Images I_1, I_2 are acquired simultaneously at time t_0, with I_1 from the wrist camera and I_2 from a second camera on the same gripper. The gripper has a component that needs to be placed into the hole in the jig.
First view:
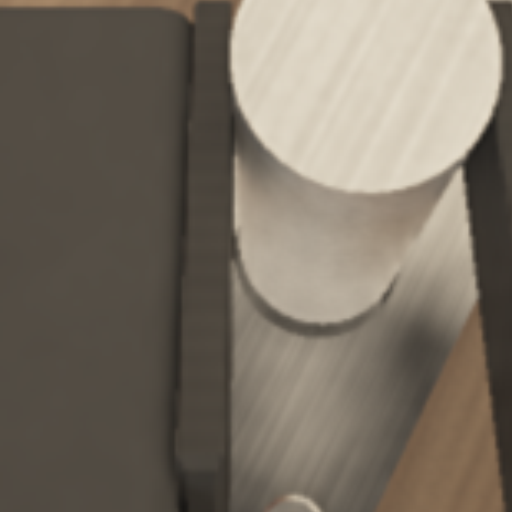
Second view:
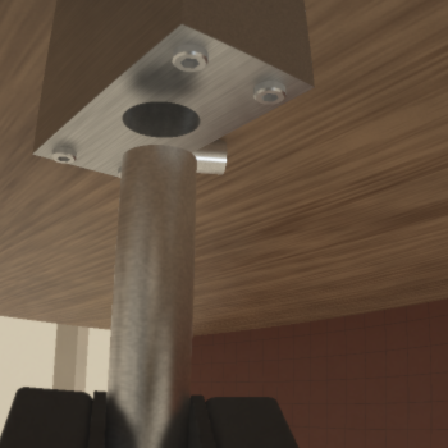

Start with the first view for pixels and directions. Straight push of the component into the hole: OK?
Yes. It's lined up and straight, so guide it straight in.
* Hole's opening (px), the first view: (317, 250)
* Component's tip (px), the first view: (320, 238)
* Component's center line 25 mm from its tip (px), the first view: (334, 184)
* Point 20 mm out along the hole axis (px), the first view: (325, 214)
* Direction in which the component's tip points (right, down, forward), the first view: [0.00, 0.38, 0.93]
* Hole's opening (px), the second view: (161, 120)
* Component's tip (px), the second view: (159, 160)
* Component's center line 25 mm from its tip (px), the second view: (153, 295)
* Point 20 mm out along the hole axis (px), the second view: (156, 221)
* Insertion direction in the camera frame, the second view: [0.04, -0.94, 0.34]
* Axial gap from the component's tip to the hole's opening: 8.3 mm
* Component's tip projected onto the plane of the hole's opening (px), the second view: (161, 120)
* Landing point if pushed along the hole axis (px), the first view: (317, 252)
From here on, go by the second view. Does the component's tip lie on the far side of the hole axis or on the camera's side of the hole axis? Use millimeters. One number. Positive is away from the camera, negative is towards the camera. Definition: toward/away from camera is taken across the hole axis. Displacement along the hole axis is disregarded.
-0.2
